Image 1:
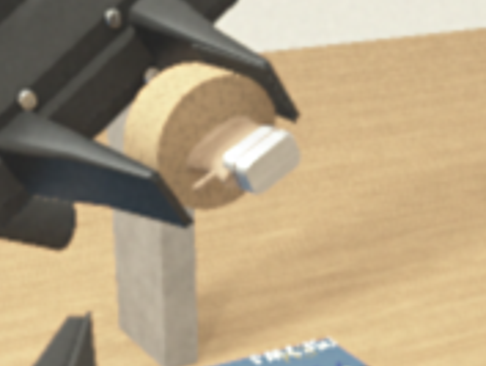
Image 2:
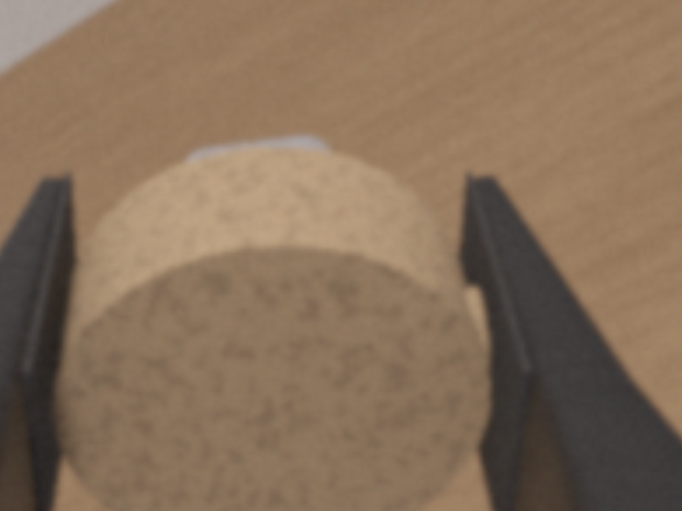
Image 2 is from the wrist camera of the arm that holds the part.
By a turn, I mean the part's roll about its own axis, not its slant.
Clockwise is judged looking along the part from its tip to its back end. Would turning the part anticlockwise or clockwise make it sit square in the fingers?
Anticlockwise
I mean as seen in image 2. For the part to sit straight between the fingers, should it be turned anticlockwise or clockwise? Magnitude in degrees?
Clockwise, 8 degrees
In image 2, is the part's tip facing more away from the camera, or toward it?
Away
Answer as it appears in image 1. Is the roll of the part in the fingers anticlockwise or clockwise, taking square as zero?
Clockwise
